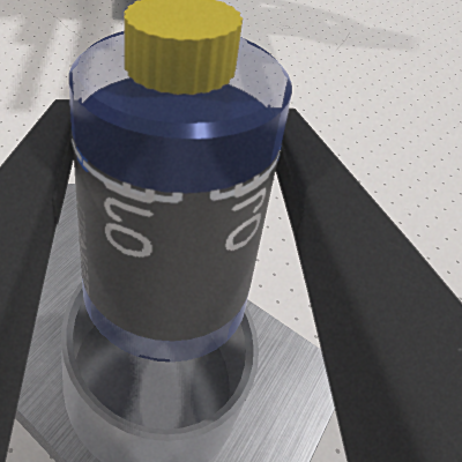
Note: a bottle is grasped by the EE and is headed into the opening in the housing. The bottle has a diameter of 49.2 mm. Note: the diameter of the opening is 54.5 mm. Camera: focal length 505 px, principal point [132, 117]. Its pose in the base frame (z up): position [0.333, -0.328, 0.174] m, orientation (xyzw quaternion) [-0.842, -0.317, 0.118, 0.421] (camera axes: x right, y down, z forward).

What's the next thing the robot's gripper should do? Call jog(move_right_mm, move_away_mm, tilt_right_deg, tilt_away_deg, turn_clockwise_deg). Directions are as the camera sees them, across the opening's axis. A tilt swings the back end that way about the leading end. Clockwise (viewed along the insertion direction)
jog(1.2, -5.8, 4, -4, 0)
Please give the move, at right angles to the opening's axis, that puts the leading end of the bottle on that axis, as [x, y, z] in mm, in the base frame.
[3.7, -4.6, 0.0]
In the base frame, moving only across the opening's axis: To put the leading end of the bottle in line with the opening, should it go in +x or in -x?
+x
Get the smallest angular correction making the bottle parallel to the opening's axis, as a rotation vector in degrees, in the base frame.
[1, 5, 0]
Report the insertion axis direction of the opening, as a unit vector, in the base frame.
[0.00, 0.00, -1.00]
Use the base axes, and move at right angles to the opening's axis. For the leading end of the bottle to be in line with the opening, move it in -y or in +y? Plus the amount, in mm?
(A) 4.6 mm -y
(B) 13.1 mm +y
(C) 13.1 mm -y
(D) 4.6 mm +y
A
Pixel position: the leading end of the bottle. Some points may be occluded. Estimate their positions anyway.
[163, 288]
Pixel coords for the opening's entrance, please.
[160, 331]
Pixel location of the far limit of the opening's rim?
[173, 260]
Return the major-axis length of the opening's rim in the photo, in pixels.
178 px
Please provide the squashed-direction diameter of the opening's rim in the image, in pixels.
163 px
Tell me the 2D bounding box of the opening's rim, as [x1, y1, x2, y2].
[73, 258, 246, 426]
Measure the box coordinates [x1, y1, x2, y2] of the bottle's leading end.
[90, 233, 238, 358]
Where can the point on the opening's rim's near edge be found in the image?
[143, 423]
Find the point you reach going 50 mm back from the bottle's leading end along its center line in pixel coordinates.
[172, 160]
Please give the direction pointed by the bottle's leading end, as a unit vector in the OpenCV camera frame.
[-0.01, 0.83, 0.55]
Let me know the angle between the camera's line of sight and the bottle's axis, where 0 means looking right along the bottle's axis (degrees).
38°
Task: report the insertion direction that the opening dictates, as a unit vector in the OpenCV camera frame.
[-0.07, 0.78, 0.62]
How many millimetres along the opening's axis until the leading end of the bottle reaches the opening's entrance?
14.0 mm
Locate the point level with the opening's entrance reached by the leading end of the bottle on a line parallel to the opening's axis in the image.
[159, 313]
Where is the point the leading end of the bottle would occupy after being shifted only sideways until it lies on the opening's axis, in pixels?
[164, 306]
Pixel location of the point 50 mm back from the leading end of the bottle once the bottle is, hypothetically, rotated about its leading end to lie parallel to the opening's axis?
[185, 171]
